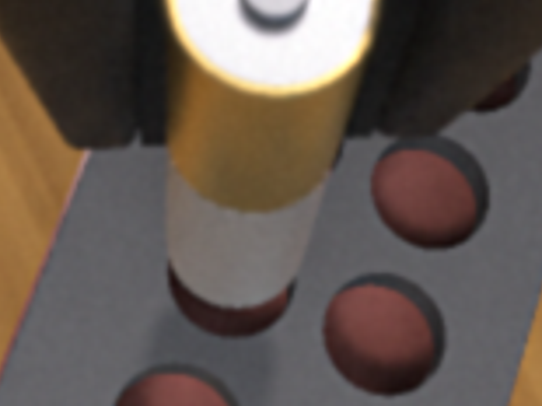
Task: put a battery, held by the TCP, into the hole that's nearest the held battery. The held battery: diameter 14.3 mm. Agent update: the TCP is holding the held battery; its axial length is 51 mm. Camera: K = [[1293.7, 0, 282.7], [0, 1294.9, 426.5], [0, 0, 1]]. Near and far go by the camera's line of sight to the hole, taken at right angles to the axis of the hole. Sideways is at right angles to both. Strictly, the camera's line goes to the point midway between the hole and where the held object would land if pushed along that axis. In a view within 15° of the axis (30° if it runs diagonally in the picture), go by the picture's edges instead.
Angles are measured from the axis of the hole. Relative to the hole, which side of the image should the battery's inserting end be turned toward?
Left

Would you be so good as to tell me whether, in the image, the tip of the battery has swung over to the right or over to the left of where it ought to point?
It has swung 5° over to the right.

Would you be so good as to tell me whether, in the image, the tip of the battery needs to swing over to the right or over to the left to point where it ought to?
It needs to swing 5° over to the left.

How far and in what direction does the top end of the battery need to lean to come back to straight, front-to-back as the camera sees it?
3° away from the camera

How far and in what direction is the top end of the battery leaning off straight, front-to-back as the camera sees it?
3° toward the camera

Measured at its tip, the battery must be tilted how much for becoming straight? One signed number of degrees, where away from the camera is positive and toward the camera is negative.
-3°

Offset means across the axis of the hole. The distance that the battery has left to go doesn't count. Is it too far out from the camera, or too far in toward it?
Too far in toward the camera, 1.4 mm.

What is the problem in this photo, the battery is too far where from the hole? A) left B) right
A

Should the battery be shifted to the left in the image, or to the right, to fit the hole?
It should be shifted to the right.

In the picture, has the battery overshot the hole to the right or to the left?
It has overshot to the left.
